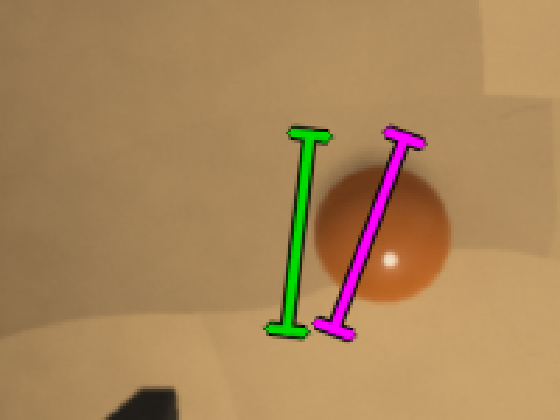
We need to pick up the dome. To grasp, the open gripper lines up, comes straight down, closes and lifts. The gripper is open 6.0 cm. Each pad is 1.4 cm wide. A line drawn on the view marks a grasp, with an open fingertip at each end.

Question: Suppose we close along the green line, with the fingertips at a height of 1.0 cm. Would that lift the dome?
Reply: No
